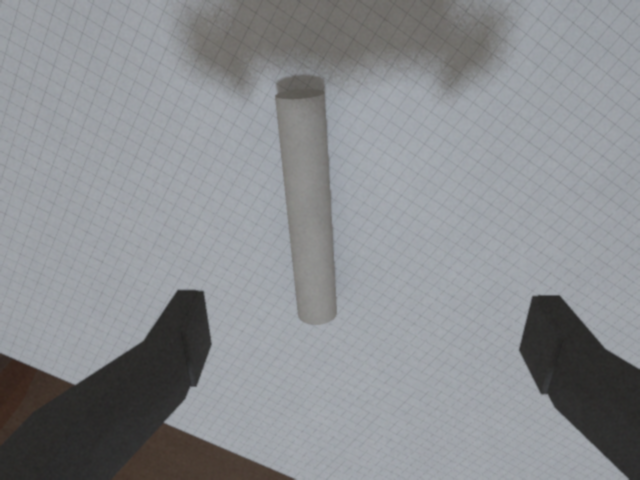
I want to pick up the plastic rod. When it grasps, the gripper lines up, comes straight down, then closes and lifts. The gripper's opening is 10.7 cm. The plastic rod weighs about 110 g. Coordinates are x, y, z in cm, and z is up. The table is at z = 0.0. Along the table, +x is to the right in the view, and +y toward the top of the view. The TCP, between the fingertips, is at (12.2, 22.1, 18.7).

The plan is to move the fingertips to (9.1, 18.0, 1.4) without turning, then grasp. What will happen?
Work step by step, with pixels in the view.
Open fingertips: (230, 214) and (381, 215)
Their height above the table: 1.4 cm
Way in: clear.
The fingers overlap it by 1.7 cm from their tips.
Width at the pads: 3.1 cm
Once gripped, the pads press on it head-on.
Weight: about 110 g
Center of mass: (309, 216), 0.0 cm horizontally from the middle of where it's gripped
The pads can hold that.
Answer: It's held firmly, and lifts cleanly.
